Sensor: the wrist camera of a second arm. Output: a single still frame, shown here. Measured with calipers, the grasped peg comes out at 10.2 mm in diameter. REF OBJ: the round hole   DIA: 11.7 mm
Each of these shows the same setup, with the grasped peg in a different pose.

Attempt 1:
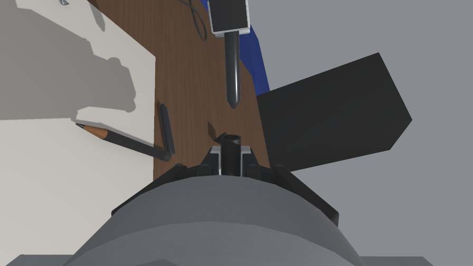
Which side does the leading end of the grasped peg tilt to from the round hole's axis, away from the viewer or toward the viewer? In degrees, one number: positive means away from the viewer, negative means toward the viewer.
0
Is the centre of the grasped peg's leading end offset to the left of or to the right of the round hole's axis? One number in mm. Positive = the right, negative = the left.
2
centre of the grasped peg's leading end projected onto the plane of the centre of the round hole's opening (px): (233, 137)
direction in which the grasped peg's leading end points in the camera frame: [0.03, 0.96, 0.28]

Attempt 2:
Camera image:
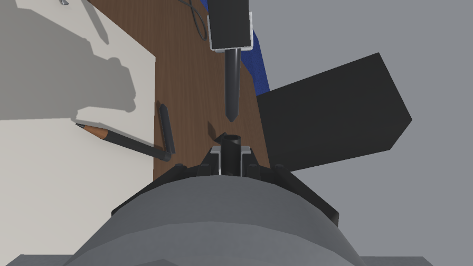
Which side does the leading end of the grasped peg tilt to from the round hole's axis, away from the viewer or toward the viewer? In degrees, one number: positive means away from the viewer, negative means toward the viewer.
18
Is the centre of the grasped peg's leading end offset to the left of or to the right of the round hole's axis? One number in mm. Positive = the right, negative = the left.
0
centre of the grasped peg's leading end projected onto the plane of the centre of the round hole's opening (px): (231, 137)
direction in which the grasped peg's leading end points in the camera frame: [-0.03, 0.83, 0.56]

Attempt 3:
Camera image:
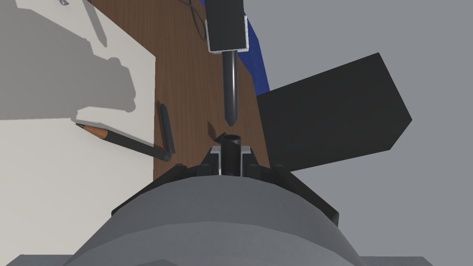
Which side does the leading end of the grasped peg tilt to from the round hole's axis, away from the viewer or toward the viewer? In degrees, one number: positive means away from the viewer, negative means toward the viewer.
5
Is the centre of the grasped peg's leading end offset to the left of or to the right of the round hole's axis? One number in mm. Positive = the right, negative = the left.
0
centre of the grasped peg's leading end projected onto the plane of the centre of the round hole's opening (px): (231, 139)
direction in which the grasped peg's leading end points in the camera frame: [0.01, 0.93, 0.36]
